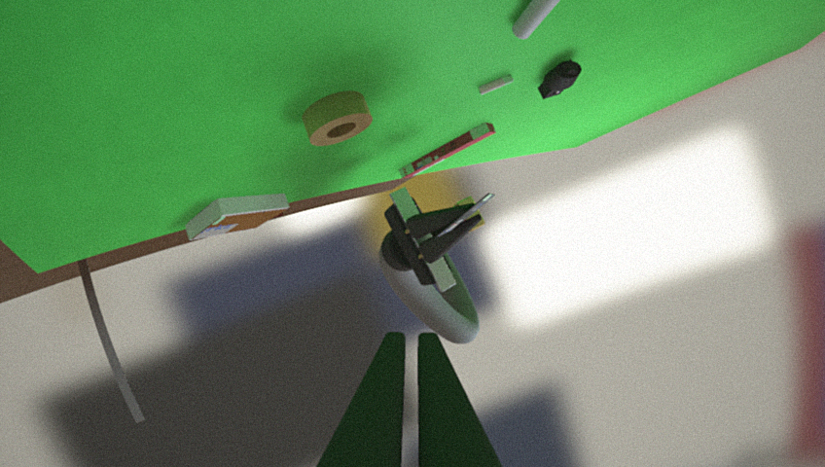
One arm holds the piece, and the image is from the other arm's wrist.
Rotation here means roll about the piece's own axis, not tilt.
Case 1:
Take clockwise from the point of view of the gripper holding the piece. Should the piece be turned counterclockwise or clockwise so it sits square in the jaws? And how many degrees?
Counterclockwise, 11 deg
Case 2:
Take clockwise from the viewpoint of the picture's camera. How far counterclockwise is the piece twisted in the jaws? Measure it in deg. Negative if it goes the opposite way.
11
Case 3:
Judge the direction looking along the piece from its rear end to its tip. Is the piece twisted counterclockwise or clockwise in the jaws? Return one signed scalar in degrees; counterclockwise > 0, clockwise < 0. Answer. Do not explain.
-11
